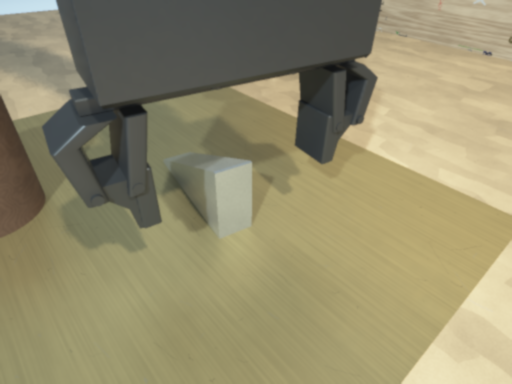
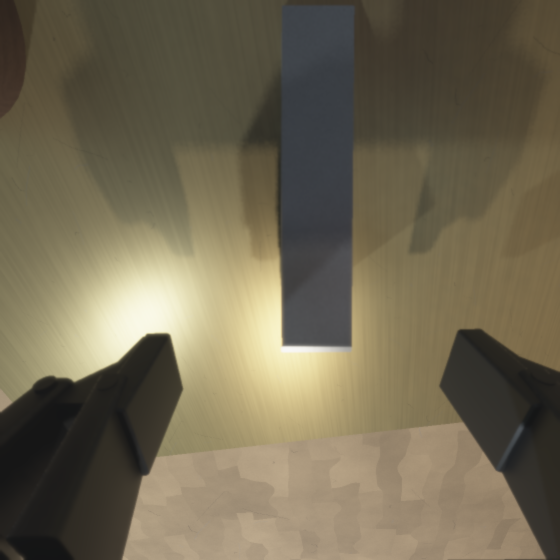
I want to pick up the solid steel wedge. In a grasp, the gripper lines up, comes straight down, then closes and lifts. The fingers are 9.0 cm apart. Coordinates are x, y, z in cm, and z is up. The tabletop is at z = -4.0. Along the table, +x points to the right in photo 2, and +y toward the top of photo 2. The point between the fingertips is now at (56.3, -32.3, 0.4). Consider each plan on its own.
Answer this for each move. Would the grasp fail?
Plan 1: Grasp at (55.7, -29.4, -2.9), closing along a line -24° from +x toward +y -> No
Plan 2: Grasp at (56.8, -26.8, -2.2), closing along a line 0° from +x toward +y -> No
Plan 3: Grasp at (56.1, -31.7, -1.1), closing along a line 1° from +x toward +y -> No
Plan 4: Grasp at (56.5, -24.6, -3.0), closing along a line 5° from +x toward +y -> No
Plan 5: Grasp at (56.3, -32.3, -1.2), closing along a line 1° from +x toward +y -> No
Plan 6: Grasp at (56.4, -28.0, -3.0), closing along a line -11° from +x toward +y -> No
